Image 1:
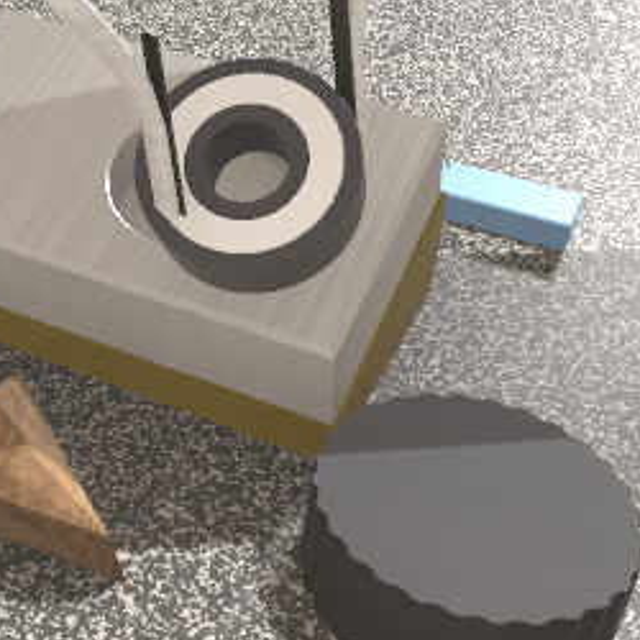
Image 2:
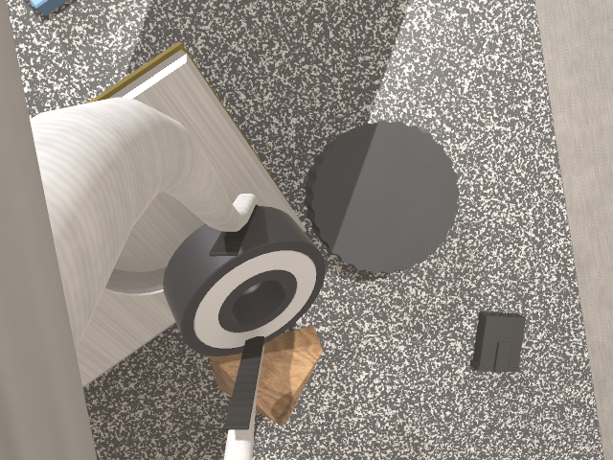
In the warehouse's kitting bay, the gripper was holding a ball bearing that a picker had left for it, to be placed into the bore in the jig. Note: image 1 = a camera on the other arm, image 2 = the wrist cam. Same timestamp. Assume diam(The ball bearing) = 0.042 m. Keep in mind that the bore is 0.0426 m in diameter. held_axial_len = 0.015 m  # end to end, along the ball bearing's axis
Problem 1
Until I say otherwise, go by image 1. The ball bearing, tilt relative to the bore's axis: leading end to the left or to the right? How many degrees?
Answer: right, 7°
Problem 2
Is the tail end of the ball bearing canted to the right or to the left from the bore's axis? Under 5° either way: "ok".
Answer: left
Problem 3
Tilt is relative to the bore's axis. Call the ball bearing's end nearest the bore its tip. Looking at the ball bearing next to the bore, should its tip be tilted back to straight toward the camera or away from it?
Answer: Its tip should be tilted back toward the camera.
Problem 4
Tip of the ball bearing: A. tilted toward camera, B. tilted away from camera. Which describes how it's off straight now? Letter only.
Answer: B
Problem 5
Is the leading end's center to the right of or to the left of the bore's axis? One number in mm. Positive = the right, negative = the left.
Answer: 10.1
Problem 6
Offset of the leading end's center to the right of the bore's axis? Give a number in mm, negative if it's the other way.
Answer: 10.1
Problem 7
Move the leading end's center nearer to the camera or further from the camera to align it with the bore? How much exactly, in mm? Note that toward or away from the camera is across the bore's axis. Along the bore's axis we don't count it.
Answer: further, 24.2 mm
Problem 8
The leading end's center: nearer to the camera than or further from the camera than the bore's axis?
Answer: nearer
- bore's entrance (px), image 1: (204, 172)
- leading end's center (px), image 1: (255, 189)
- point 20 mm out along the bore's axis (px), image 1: (198, 107)
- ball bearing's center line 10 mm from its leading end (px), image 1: (249, 170)
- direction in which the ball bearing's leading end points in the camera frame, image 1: [0.23, 0.29, 0.93]
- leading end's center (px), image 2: (237, 266)
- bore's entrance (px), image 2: (139, 234)
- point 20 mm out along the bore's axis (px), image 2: (138, 267)
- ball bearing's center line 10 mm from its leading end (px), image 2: (252, 290)
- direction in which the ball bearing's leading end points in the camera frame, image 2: [-0.51, -0.59, 0.62]
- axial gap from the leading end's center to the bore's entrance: 20.6 mm
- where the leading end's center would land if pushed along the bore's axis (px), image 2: (225, 235)
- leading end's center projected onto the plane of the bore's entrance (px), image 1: (259, 255)
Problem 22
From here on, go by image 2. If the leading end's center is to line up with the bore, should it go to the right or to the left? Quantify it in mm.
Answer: left, 25.8 mm
